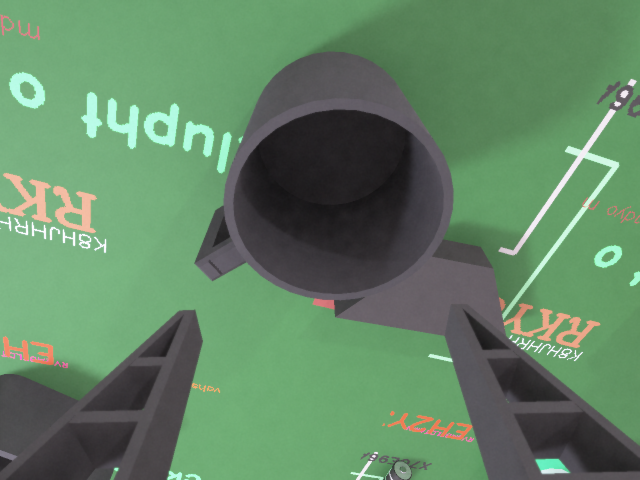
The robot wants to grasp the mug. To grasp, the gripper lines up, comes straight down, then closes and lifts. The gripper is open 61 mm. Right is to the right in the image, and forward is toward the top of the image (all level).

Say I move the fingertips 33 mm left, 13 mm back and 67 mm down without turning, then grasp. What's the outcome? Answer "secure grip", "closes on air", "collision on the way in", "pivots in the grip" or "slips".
secure grip

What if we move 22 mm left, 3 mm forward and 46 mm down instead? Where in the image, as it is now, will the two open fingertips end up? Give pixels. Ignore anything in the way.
(162, 220) and (345, 216)

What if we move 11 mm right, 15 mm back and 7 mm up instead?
(245, 389) and (487, 383)
